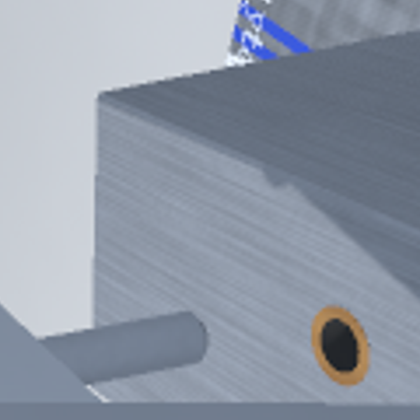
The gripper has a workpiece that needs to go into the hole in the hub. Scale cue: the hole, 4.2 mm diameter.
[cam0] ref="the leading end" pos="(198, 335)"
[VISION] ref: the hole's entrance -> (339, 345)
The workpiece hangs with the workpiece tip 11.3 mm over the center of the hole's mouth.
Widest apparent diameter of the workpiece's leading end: 38 px
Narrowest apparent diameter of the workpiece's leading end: 19 px
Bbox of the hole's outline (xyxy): [320, 318, 360, 373]
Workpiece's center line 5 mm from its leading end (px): (136, 347)
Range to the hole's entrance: 11.2 cm
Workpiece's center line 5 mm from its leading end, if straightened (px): (139, 351)
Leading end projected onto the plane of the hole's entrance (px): (323, 303)
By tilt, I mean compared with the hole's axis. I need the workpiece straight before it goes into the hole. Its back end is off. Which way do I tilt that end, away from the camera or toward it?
Toward the camera.
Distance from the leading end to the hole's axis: 3 mm
